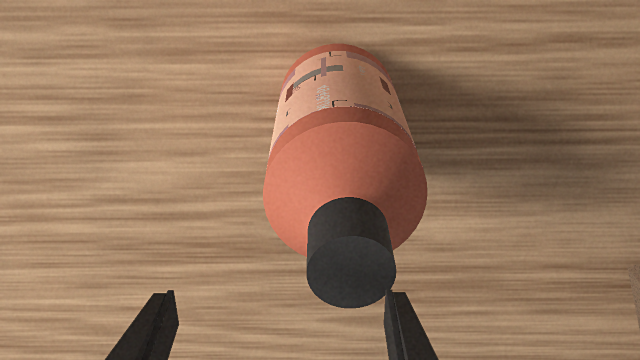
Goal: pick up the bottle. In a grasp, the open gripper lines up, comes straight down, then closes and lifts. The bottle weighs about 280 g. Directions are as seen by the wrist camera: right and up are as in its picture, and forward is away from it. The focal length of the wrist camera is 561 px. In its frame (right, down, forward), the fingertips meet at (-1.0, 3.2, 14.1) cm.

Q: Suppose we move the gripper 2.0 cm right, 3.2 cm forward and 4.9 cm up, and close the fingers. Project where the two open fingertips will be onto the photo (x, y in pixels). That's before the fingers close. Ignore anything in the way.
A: (268, 125) and (437, 124)

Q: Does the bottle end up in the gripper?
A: No.
